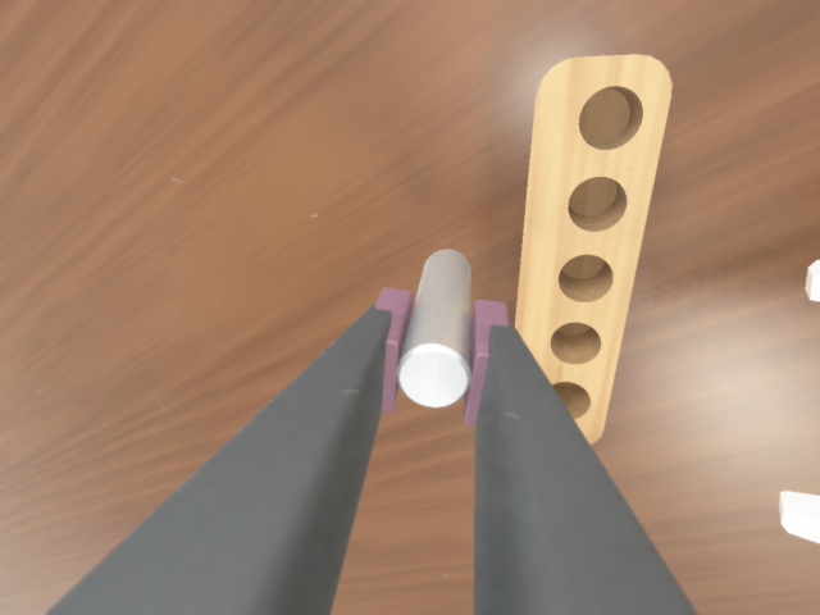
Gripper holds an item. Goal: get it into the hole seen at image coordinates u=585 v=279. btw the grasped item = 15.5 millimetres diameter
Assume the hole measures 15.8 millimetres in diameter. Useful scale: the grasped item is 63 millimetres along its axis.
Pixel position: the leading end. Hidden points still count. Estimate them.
(447, 270)
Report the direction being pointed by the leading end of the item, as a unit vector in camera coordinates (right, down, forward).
[0.12, -0.43, 0.89]
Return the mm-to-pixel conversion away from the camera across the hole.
3.1
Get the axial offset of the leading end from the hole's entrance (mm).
1.3 mm
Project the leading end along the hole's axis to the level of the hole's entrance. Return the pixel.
(448, 269)
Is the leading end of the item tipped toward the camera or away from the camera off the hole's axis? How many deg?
Toward, 0.5°
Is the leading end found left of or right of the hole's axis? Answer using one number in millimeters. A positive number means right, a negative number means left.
-42.7
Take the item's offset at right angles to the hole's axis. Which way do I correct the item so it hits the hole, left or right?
right
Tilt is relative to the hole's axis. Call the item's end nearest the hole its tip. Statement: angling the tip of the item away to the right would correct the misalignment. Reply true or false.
true
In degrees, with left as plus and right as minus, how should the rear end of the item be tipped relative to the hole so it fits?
+9.3°
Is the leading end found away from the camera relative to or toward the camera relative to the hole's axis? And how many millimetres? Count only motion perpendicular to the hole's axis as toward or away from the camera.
Away, 5.7 mm
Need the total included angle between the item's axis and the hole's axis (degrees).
9.3°
